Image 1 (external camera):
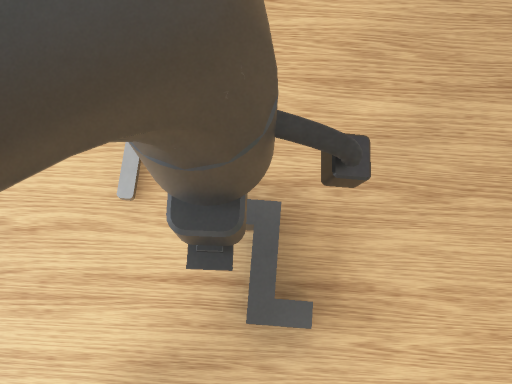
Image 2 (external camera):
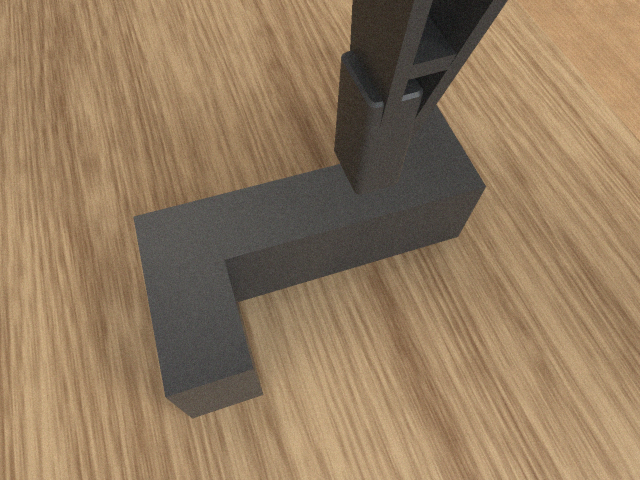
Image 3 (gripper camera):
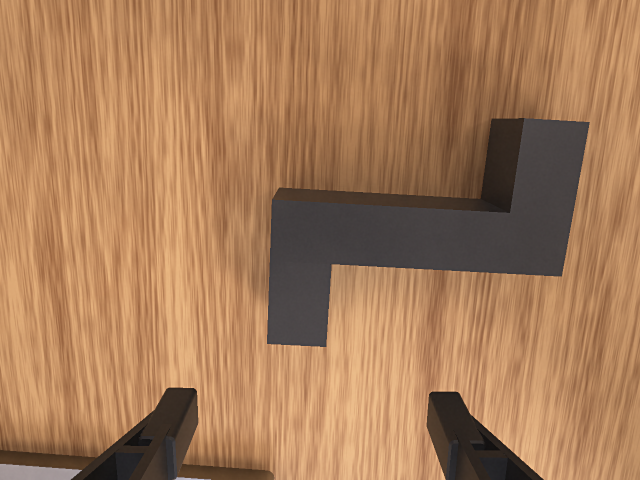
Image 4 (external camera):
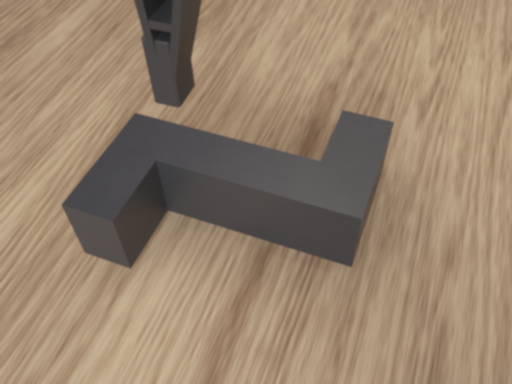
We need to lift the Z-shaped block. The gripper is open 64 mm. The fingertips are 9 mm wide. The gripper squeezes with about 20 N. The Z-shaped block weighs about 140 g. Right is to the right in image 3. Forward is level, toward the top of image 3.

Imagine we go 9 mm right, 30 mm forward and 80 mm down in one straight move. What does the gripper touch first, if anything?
The Z-shaped block
